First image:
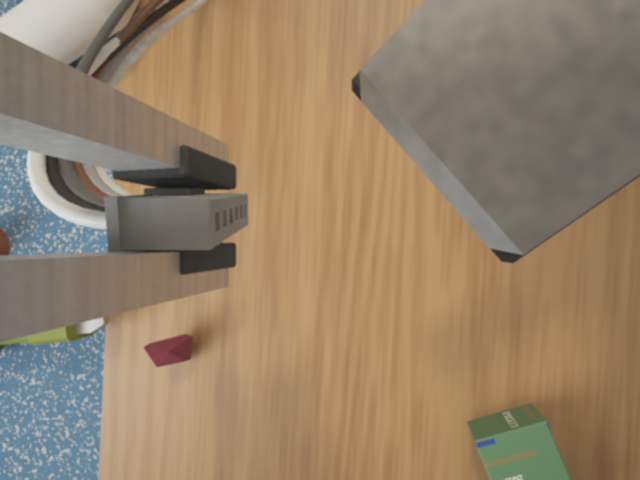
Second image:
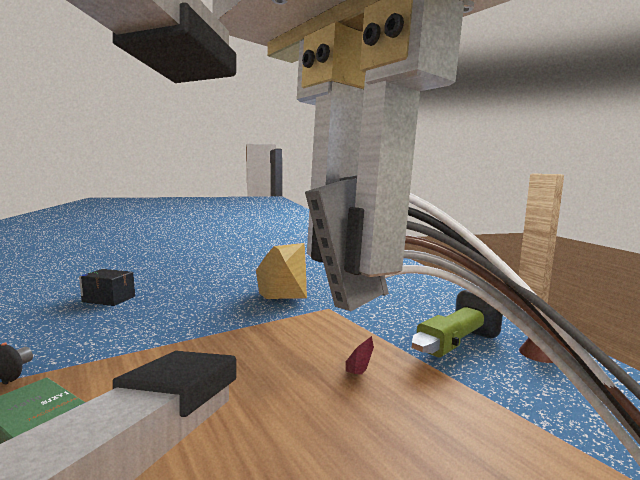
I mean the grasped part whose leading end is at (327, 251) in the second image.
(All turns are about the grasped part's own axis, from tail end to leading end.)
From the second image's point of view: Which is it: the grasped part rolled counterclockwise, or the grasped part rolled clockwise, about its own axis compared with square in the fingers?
Counterclockwise
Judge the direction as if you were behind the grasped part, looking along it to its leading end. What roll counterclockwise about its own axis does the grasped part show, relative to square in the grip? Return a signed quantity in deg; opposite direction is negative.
-8
